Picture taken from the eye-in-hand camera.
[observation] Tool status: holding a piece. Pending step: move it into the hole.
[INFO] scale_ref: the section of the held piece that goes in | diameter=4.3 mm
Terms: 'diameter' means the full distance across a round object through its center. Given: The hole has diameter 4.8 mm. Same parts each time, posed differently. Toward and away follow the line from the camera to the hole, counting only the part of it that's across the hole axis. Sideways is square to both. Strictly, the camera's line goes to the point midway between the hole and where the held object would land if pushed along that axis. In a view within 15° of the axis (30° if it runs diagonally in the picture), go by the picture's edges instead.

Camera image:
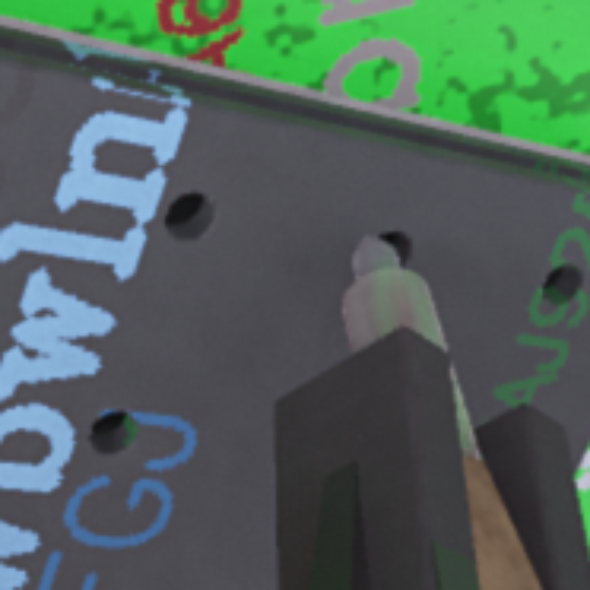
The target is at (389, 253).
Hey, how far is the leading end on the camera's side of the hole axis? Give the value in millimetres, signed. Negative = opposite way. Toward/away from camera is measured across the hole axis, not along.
+3.0
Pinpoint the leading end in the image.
(370, 243)
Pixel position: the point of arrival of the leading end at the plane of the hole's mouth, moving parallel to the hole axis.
(367, 241)

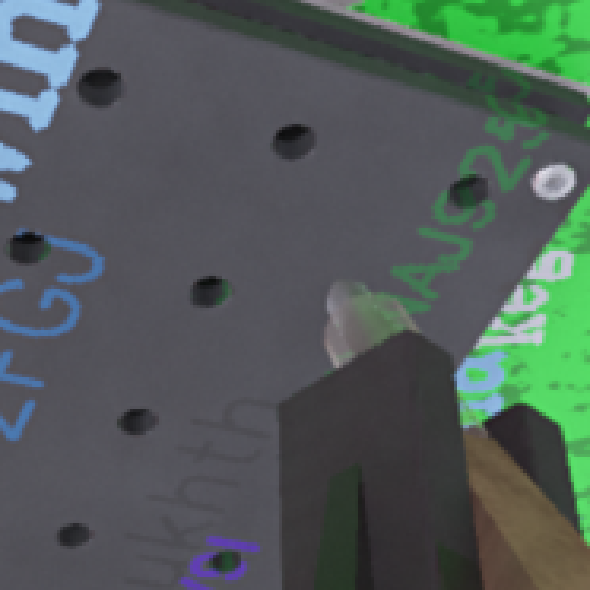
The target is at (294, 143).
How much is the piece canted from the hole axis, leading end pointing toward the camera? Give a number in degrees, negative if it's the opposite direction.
-10
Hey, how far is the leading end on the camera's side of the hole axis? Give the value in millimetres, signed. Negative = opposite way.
-4.7
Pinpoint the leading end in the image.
(340, 288)
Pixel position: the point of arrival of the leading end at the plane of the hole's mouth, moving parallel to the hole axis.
(311, 173)

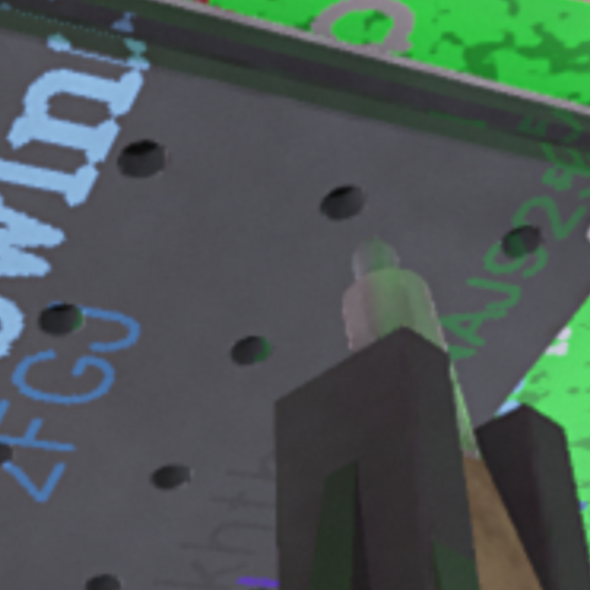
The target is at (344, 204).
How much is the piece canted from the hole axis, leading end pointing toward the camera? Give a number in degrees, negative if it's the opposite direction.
-4
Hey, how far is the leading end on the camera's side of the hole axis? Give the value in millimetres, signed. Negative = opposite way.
+0.6
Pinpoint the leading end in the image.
(370, 243)
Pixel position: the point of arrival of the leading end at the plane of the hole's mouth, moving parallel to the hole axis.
(353, 196)

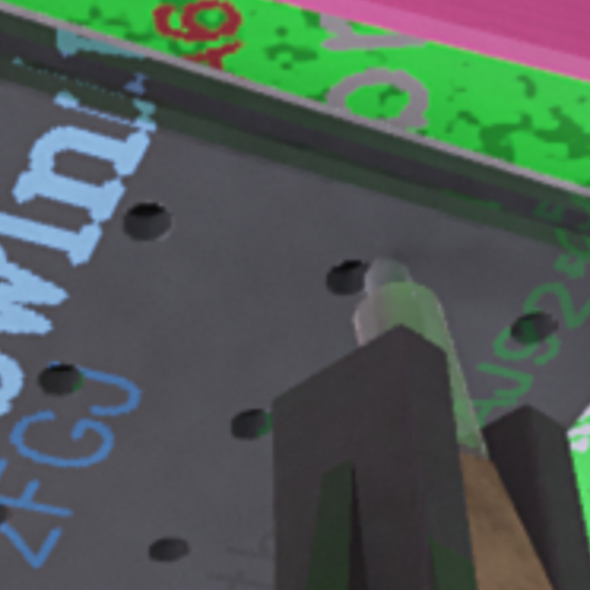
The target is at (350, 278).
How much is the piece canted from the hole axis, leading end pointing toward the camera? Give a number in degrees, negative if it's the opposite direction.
-5
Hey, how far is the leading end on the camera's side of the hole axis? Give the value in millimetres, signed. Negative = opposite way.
+2.1
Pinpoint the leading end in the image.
(383, 263)
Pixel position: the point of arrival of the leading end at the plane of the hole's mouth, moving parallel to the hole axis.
(381, 255)

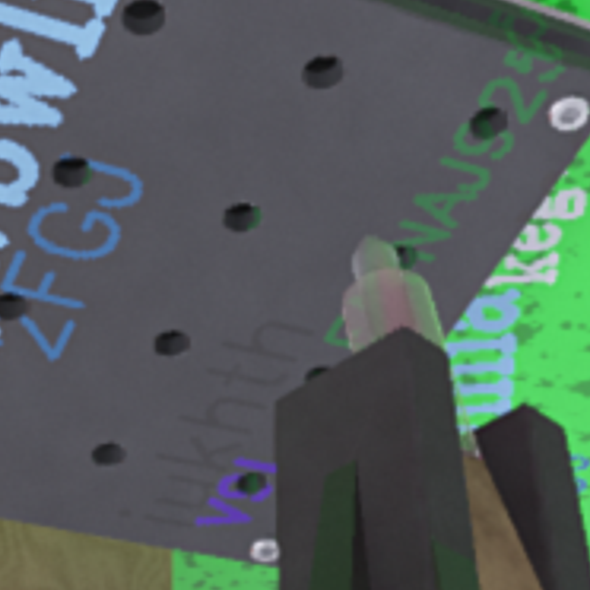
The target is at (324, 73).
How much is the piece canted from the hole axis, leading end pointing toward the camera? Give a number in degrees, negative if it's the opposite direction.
0
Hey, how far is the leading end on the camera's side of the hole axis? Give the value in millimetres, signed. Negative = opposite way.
0.0
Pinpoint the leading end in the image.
(370, 243)
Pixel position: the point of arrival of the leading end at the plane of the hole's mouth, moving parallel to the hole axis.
(324, 73)

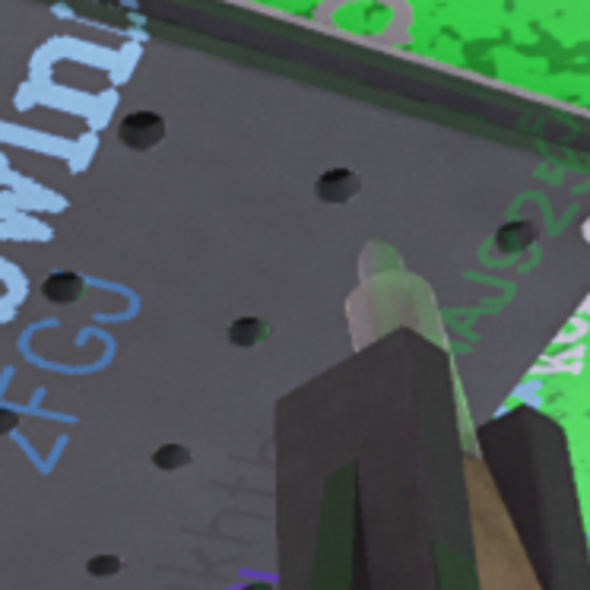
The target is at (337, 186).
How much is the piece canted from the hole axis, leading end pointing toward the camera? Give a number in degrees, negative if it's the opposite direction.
-1
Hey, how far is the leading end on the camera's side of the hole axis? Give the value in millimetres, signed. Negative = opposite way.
+1.6
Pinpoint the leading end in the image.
(375, 246)
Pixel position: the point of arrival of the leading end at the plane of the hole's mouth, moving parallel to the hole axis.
(356, 170)

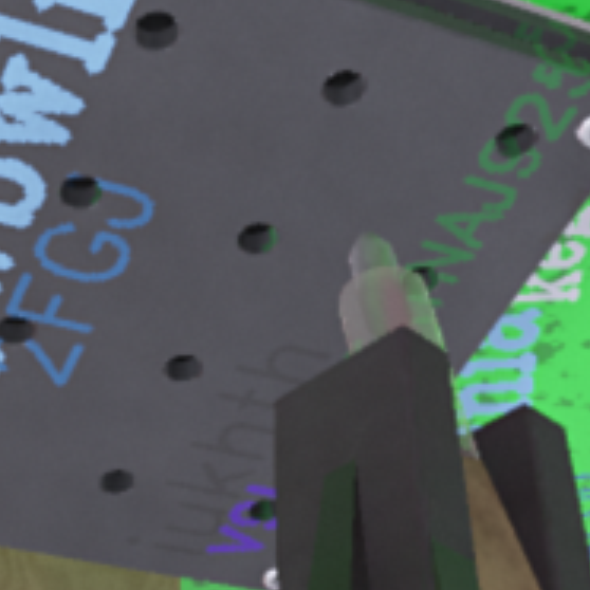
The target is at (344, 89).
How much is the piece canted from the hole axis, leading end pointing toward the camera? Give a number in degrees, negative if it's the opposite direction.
+1
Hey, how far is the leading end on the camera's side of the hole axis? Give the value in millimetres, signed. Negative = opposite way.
-1.7
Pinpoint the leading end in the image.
(366, 240)
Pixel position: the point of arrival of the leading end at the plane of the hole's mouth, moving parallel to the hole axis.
(330, 105)

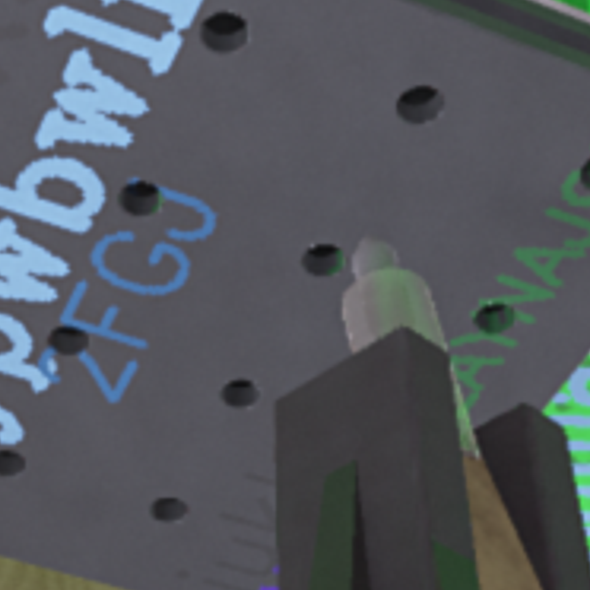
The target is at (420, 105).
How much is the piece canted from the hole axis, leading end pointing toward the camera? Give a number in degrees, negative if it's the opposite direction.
+3
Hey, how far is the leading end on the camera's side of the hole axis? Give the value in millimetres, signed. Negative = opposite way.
-4.8
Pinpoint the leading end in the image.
(370, 243)
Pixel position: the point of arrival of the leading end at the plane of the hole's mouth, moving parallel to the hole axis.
(358, 153)
